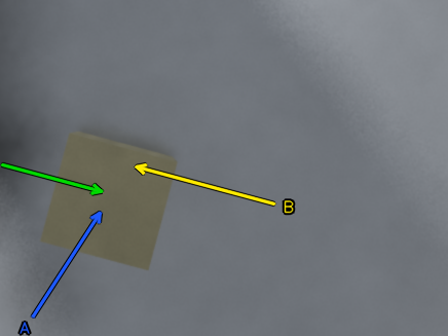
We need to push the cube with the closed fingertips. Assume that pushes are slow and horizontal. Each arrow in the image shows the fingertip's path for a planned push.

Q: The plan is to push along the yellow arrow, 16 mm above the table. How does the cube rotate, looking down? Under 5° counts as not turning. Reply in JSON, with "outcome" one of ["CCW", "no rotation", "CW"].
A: {"outcome": "CCW"}
